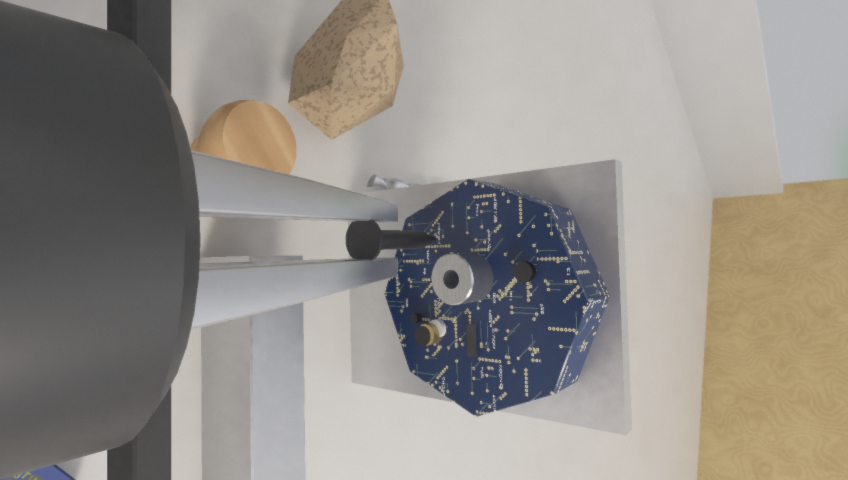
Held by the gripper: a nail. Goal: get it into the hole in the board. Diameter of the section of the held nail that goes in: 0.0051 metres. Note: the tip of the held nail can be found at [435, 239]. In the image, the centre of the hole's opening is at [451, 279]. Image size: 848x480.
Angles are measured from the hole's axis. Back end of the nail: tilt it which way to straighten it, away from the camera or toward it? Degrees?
Away from the camera, 4°

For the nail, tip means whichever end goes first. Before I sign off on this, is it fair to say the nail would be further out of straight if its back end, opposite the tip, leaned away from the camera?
No

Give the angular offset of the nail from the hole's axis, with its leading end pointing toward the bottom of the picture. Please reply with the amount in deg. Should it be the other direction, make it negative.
-1

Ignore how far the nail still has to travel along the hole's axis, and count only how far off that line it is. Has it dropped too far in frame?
No

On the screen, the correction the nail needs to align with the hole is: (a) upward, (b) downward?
(b) downward

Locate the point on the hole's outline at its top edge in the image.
[450, 269]

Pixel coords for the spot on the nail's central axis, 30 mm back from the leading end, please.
[368, 239]

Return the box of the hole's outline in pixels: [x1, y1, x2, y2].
[443, 269, 459, 289]

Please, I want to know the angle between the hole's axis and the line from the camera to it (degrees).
35 degrees

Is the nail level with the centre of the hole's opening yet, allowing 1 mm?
no

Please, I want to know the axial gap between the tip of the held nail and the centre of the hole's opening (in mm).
7.7 mm

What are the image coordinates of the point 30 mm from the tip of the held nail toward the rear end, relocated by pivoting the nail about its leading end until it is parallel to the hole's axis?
[362, 239]

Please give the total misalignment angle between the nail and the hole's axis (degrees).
4 degrees
